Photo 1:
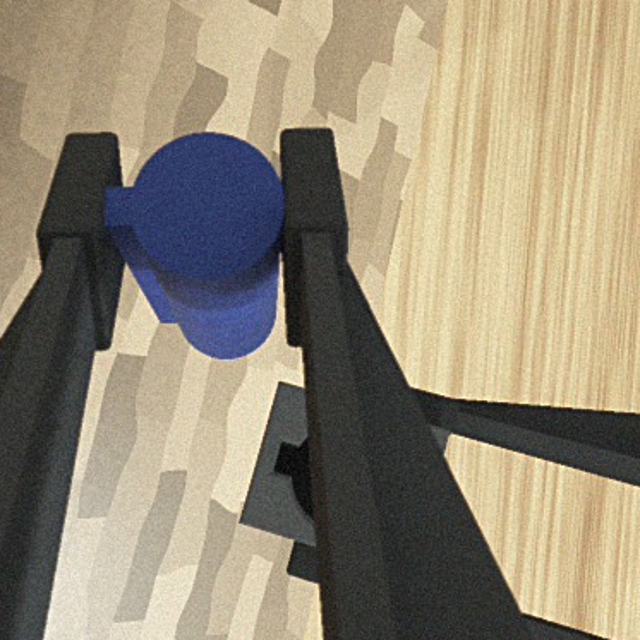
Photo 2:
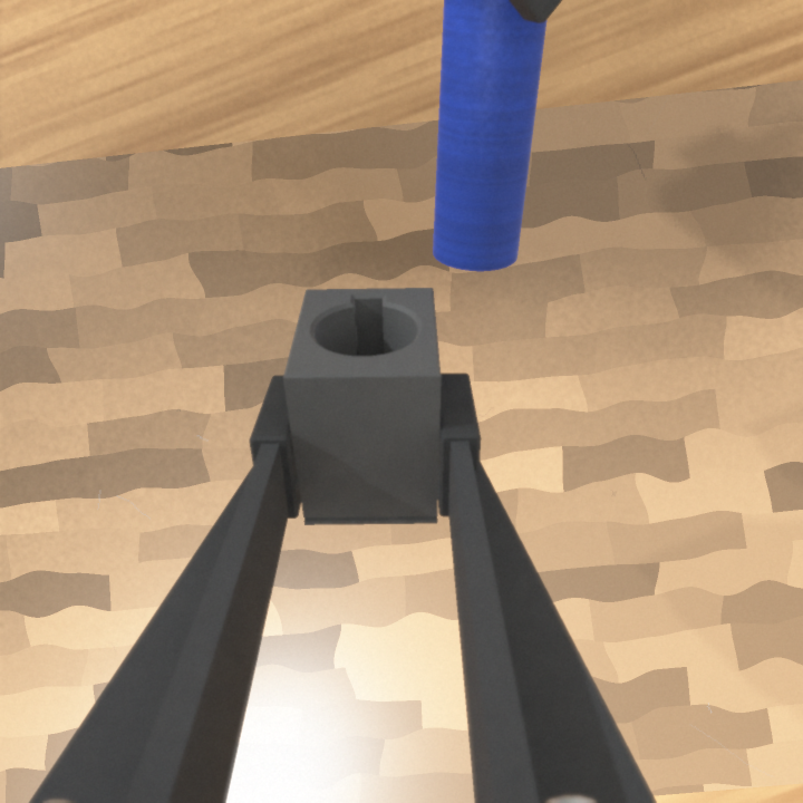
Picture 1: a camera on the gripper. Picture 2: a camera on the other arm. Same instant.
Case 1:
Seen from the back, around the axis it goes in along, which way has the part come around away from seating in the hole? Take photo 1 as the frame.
Counterclockwise
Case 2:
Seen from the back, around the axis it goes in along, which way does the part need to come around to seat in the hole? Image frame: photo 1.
Clockwise
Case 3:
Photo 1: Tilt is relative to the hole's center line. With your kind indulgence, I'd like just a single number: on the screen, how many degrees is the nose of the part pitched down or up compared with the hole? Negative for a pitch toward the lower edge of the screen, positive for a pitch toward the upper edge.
-2°
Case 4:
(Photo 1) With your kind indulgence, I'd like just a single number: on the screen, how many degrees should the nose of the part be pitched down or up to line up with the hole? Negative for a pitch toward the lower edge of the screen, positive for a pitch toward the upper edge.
+2°
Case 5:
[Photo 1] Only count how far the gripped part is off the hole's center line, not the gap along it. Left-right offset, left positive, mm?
19 mm
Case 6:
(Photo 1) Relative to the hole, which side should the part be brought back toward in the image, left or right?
Right
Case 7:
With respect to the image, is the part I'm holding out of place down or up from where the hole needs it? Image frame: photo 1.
up
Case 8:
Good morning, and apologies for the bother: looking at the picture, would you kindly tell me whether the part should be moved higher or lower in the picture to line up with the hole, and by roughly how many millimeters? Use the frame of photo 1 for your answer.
Lower, by 26 mm
